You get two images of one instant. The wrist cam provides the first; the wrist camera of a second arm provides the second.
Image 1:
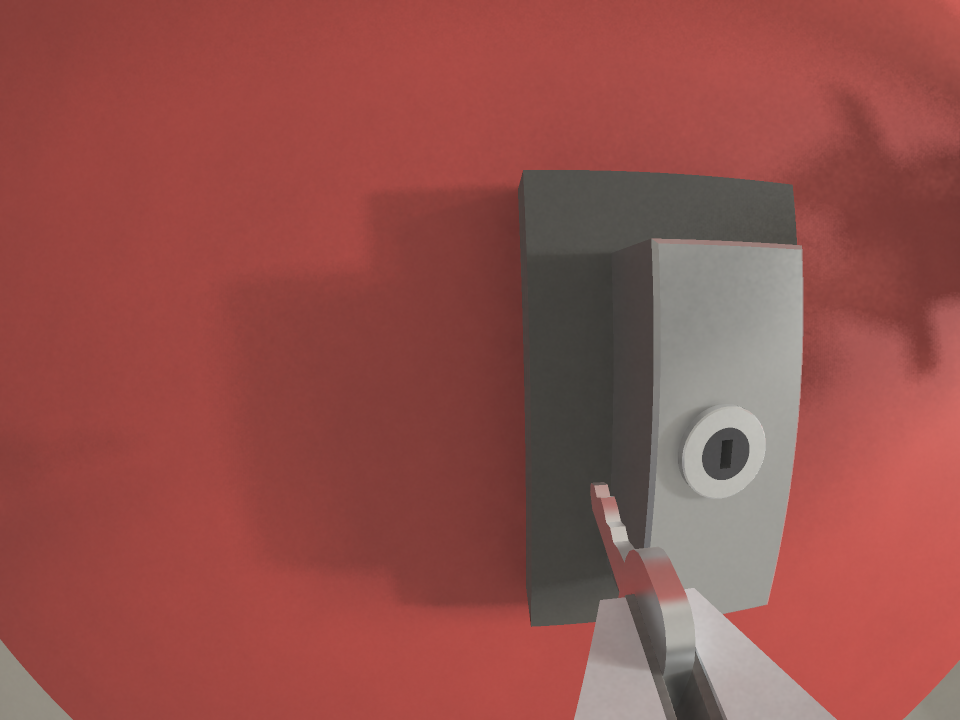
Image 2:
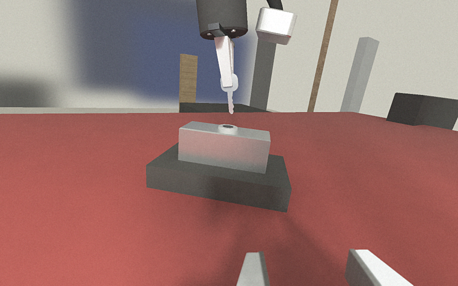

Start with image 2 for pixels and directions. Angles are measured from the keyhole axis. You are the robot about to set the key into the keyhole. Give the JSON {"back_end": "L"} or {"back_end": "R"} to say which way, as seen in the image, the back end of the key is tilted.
{"back_end": "L"}
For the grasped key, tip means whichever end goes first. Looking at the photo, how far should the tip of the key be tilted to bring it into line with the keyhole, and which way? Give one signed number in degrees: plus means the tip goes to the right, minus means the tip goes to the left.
-10.7°
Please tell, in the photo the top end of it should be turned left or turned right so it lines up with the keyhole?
right
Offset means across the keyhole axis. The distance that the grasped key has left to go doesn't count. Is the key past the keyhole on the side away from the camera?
Yes
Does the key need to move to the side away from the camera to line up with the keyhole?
No
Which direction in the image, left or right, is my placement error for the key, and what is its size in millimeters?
Right, 3.2 mm
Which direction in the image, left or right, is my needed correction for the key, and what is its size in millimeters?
Left, 3.2 mm
